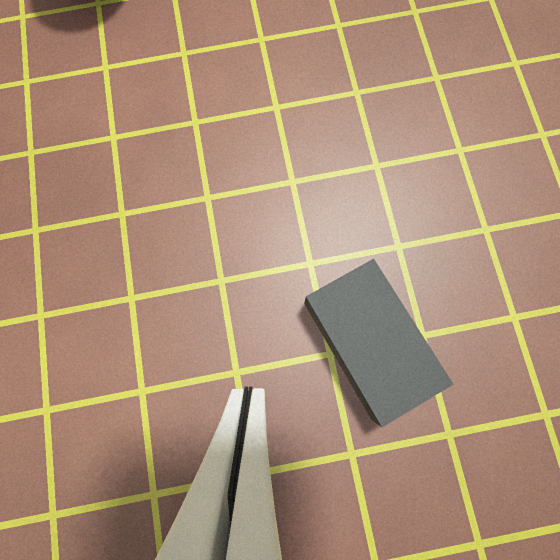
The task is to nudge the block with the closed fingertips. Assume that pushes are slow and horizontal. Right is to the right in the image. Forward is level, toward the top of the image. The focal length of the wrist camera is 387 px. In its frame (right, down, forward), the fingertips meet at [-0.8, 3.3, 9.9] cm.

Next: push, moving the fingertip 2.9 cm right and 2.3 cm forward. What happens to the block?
It slides, and turns clockwise by about 25° (seen from above).

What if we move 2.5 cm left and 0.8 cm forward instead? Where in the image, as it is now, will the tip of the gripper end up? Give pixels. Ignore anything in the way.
[154, 376]

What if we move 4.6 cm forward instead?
[252, 237]
